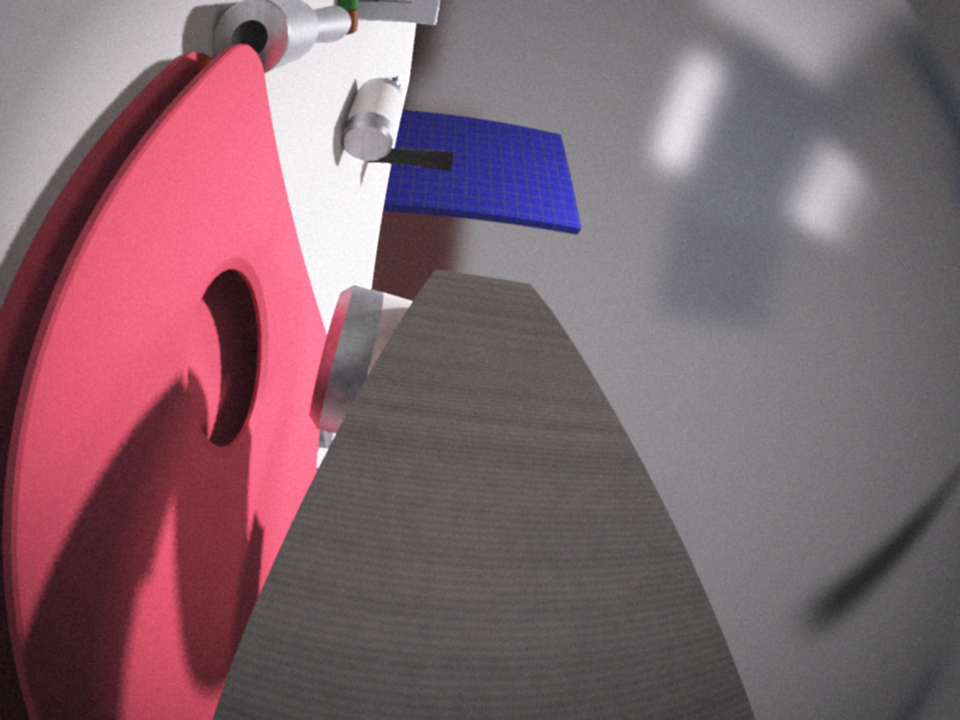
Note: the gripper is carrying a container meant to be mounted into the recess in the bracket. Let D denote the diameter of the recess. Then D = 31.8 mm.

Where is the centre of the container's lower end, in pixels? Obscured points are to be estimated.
(323,353)
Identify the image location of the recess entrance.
(236,358)
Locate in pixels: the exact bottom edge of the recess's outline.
(235,446)
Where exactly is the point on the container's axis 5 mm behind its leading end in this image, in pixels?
(349,360)
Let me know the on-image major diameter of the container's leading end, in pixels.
126
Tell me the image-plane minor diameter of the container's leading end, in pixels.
3
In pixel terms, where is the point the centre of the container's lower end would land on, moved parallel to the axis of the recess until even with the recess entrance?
(243,349)
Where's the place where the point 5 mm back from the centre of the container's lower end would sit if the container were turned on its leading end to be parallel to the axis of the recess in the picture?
(350,355)
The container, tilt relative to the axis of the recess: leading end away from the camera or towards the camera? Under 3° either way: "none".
towards
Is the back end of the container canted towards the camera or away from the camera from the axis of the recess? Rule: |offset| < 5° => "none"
away
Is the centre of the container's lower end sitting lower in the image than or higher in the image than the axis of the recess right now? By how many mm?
2 mm higher
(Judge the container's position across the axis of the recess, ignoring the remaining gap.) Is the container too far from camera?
Yes
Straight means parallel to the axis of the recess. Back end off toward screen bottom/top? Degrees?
Toward screen bottom, 11.2°
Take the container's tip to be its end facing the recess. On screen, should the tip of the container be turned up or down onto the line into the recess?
down
